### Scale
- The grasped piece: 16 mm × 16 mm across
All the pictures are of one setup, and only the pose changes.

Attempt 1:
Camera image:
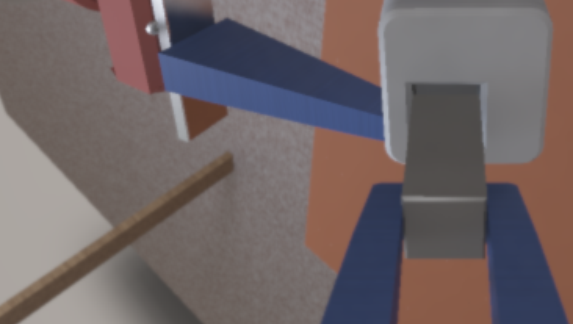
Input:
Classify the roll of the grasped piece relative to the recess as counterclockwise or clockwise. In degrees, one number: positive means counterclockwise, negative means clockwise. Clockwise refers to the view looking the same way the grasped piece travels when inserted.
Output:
0.0
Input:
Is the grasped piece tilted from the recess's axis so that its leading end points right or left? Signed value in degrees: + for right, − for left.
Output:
0.6
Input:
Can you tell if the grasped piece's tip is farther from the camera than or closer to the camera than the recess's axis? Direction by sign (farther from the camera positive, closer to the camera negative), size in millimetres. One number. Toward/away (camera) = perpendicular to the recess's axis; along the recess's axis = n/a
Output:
0
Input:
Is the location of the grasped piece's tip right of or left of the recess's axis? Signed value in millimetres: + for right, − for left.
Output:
0
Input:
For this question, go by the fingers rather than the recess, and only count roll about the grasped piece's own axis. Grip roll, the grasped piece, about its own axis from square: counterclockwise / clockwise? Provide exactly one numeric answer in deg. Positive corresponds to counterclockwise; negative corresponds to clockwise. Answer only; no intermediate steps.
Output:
0.4
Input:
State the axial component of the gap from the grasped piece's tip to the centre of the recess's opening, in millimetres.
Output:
2

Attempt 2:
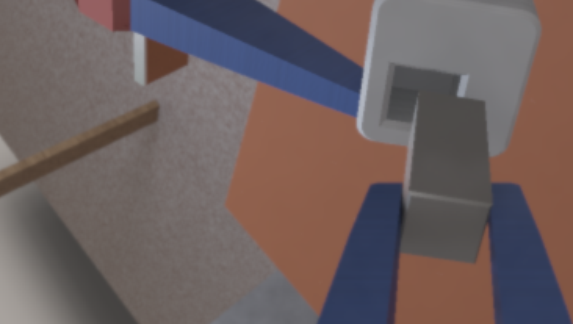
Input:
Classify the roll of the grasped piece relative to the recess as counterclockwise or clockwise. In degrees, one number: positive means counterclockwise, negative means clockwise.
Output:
-0.1
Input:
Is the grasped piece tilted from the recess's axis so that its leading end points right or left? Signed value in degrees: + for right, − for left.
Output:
0.9
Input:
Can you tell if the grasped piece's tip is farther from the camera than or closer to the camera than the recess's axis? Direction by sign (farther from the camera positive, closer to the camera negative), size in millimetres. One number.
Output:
1
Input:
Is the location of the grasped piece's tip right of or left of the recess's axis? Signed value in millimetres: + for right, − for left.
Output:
6
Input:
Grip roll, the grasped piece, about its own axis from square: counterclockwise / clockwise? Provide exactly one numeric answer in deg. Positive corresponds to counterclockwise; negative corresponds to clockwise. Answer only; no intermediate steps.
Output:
-10.3
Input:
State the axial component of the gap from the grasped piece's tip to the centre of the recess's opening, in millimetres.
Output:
6

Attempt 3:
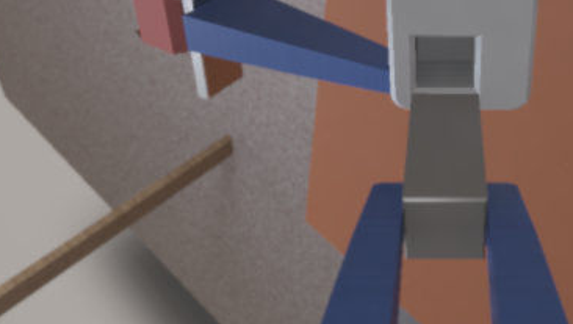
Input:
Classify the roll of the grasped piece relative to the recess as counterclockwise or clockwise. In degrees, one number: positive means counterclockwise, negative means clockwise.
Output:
0.0
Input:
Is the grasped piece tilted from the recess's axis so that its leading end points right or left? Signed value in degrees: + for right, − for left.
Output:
0.0
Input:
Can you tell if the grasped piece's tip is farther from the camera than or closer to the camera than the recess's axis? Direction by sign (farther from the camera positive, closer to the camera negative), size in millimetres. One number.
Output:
0
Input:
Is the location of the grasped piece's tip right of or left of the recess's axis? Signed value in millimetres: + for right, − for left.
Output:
0
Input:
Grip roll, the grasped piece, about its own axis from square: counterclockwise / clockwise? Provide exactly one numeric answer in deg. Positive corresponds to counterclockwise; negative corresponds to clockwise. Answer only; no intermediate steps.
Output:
0.0
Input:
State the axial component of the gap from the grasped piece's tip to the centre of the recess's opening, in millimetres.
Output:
25

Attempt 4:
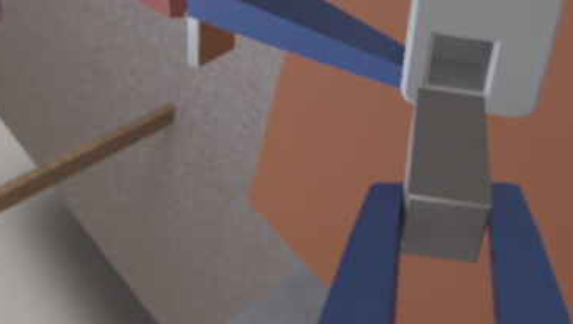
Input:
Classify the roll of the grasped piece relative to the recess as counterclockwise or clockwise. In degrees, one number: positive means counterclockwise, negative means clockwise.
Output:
-0.6
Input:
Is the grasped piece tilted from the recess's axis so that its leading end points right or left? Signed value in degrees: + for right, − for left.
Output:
0.8
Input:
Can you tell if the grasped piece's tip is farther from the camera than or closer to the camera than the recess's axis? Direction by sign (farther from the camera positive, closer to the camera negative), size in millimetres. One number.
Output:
-2
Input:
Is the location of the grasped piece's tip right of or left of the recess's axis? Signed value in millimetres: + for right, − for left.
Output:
-4
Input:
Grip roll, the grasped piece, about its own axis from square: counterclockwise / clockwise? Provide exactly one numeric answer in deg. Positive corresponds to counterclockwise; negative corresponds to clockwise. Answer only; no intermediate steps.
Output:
-9.1
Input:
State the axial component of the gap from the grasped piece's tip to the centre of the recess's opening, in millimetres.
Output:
27

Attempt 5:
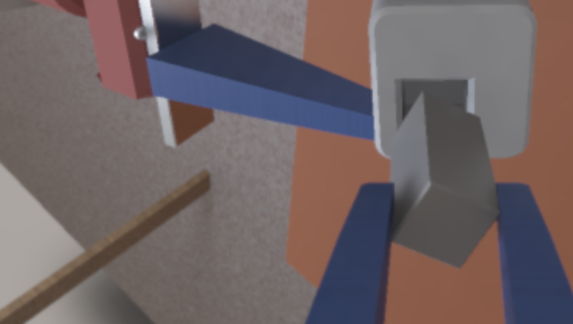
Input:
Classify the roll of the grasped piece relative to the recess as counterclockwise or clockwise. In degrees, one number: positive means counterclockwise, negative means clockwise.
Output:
-30.1
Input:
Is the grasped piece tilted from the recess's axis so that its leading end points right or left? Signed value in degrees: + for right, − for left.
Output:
-2.1
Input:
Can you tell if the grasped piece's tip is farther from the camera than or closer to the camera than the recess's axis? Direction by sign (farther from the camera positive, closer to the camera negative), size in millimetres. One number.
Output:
0
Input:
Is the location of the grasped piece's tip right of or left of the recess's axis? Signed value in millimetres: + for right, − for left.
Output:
0
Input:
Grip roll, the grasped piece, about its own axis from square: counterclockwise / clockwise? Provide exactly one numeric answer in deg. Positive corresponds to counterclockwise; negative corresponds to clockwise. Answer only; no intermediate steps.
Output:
-30.0
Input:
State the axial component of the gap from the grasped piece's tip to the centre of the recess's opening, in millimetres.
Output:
7

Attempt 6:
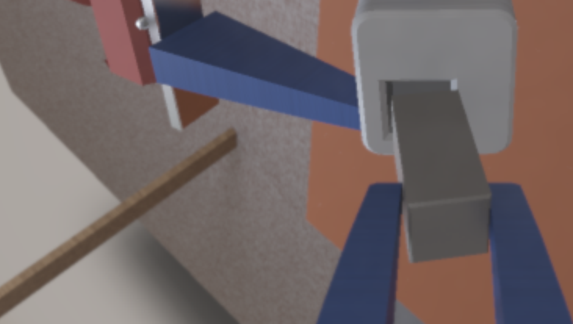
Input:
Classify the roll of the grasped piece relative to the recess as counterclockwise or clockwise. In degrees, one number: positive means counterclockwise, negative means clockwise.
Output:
-0.9
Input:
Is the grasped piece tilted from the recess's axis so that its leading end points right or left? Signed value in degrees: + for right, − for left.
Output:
-9.4
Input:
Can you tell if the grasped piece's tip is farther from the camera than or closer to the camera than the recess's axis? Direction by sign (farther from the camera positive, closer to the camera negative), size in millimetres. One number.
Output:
-5
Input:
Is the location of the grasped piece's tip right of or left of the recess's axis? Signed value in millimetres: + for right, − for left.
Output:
2
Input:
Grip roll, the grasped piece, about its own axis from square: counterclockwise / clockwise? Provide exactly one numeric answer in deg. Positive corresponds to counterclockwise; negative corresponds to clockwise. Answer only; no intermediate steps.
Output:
0.0
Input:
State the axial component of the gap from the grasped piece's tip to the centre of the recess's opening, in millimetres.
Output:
10

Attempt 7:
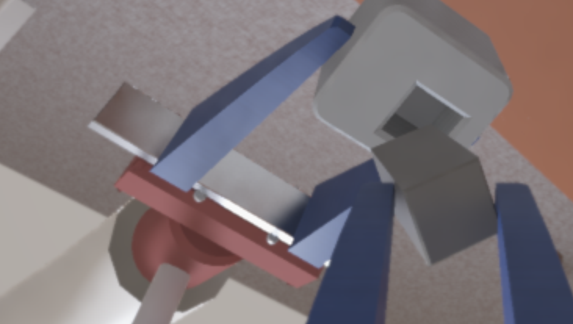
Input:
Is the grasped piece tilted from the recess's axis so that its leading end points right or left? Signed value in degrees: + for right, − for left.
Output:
-12.8
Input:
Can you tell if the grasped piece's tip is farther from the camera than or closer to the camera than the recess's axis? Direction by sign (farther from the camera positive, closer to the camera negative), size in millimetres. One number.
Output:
-1
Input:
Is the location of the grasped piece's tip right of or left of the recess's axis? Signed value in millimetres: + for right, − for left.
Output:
-4
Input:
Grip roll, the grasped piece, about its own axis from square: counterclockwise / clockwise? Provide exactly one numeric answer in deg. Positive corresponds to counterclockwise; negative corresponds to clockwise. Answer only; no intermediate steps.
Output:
19.1
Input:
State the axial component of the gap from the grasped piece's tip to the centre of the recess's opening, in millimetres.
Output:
21

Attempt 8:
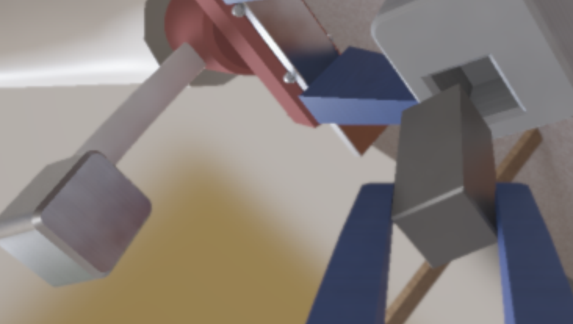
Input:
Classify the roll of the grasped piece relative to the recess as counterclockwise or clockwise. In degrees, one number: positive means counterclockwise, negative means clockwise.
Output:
-0.1
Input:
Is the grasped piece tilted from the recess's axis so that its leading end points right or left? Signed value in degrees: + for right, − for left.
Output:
-10.5
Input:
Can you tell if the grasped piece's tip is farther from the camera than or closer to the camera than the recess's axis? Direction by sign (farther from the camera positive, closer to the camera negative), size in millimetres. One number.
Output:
4
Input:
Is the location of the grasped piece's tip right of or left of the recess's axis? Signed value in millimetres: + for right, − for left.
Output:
-5
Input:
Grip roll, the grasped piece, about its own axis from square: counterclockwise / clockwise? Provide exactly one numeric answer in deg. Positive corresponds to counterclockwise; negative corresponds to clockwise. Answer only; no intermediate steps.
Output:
30.0
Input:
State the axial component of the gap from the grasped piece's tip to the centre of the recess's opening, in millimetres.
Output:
7
